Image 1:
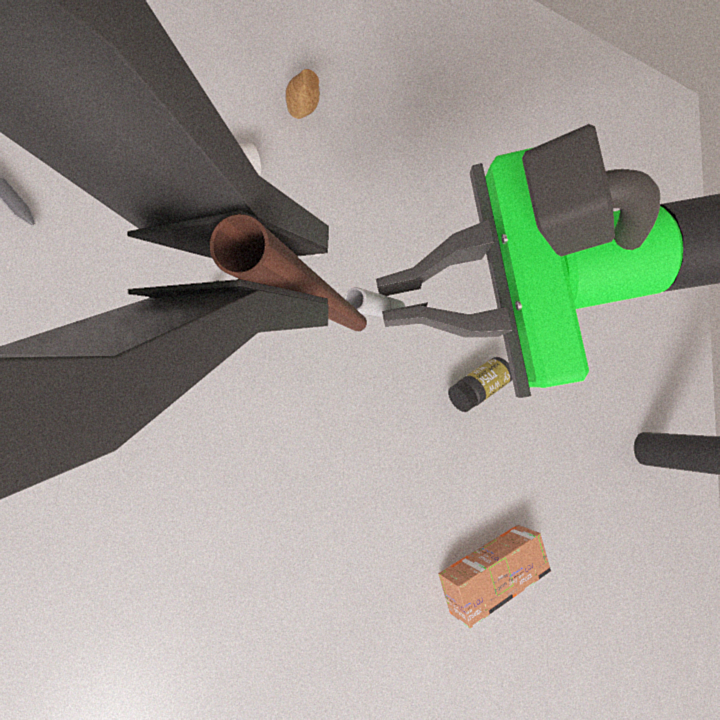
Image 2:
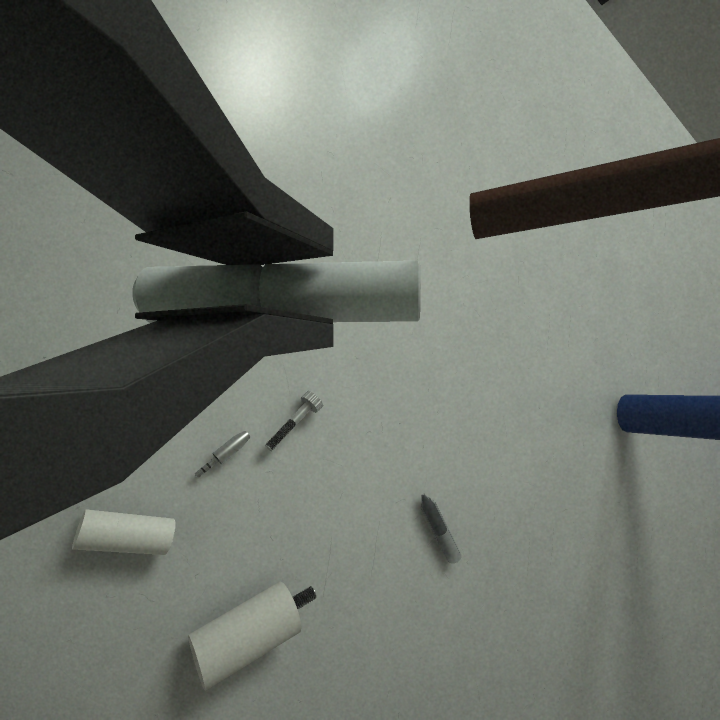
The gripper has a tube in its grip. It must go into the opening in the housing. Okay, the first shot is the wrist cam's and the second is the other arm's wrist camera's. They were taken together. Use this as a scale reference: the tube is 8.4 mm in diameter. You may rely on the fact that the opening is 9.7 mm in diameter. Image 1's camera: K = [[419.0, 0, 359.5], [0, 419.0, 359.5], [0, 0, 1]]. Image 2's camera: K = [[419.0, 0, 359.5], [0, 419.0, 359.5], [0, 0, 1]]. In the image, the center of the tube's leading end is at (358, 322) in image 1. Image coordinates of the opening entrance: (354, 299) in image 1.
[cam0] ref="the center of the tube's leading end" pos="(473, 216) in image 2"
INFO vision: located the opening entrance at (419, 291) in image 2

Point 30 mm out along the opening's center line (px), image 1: (322, 291)
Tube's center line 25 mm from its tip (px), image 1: (350, 317)
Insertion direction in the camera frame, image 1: [0.44, -0.02, 0.90]
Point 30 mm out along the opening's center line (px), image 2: (576, 288)
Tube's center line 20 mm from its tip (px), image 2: (595, 192)
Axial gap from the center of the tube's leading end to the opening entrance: 10 mm
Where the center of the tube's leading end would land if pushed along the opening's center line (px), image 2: (420, 218)
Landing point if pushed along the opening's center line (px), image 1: (367, 323)
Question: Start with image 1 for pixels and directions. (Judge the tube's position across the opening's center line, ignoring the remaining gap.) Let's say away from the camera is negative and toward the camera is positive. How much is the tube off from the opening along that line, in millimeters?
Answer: +9 mm
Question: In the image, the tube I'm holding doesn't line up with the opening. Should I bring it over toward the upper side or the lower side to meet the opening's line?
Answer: upper
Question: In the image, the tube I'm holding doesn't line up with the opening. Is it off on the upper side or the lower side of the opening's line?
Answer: lower
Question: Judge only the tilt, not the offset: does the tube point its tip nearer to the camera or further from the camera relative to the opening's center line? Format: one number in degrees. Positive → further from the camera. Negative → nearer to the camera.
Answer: +19
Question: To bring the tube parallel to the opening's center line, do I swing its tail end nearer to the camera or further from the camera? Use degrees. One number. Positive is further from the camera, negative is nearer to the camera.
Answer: +19
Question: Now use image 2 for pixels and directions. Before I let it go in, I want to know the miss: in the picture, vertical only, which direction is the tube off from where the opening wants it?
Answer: Up
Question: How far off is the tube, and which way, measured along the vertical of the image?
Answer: 14 mm toward the top
